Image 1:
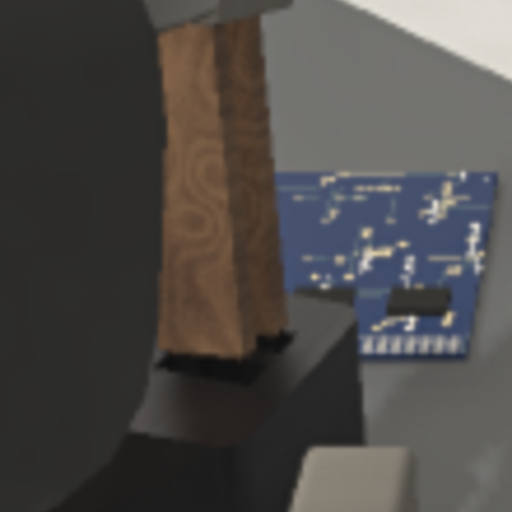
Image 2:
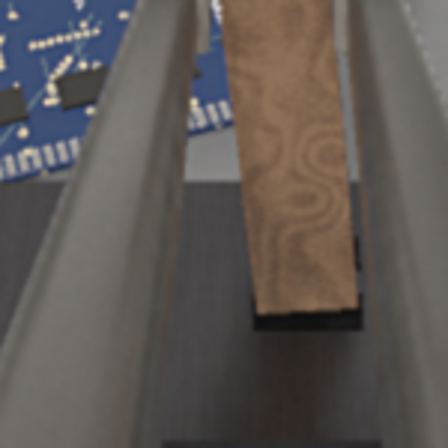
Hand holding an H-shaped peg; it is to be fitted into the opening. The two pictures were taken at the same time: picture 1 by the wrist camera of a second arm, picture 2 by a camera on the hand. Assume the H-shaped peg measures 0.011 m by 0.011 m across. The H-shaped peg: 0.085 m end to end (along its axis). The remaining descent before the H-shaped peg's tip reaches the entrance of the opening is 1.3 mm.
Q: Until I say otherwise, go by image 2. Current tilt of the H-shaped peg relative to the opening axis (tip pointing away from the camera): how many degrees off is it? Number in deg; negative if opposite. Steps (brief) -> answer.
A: If it were straight, the H-shaped peg would be seen about 36° from end-on
It's seen about 45° from end-on
Its tail end leans 45 - 36 = 9° further from the camera, so its tip points nearer to the camera
Answer: -9

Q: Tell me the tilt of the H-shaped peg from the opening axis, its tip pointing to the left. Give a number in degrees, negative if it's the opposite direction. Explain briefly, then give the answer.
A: Tip at (307, 276)
30 mm back along its center line: (285, 64)
If it were straight, that would be at (311, 94)
The difference has a component of 27.5 px to the left
At about 9.68 px/mm, that's 27.5 / 9.68 = 2.8 mm
Its tail end leans asin(2.8 / 30) = 5° that way, so its tip points to the right
Answer: -5

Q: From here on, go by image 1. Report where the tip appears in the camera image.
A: (224, 341)

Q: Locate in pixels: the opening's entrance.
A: (226, 350)

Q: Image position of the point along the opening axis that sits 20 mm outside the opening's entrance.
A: (210, 198)

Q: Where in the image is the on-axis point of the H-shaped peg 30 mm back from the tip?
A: (200, 92)

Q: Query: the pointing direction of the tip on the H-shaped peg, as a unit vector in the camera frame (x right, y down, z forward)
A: [0.04, 0.95, 0.30]

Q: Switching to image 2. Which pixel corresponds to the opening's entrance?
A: (307, 282)

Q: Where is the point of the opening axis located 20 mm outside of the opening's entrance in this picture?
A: (309, 166)

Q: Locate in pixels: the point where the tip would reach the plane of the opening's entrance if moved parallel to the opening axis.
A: (307, 283)

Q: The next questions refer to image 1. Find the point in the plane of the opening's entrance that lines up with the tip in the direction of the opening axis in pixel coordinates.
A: (225, 351)
